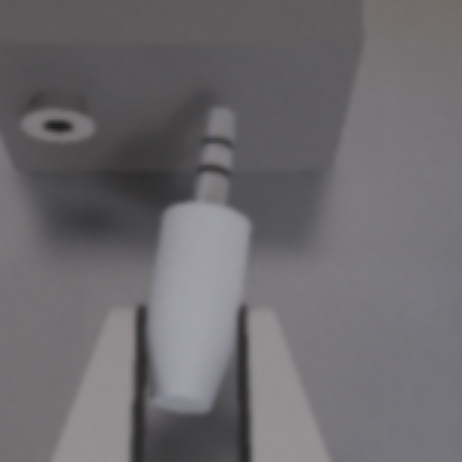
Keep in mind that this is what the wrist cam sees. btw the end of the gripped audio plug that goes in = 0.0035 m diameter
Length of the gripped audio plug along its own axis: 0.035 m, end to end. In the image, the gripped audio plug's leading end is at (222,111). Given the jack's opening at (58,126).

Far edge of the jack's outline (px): (59,132)
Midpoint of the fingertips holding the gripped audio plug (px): (192,317)
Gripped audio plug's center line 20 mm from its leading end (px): (199,271)
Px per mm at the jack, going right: 8.3
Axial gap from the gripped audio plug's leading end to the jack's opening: 1.6 mm
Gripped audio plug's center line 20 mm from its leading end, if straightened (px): (223,276)
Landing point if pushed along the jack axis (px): (222,98)
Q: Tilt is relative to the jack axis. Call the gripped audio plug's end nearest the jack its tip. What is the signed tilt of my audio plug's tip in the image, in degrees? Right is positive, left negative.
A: 8°
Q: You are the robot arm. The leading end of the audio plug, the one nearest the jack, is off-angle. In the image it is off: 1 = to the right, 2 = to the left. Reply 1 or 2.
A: 1
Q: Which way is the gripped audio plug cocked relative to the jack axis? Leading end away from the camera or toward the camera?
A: Away
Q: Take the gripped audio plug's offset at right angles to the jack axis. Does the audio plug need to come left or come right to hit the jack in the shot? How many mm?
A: Left, 19.3 mm
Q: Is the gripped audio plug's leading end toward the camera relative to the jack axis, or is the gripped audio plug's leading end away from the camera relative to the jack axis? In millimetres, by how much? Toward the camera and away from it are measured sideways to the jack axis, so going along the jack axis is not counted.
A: 8.4 mm toward
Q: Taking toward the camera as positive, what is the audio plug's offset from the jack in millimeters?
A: 8.4 mm
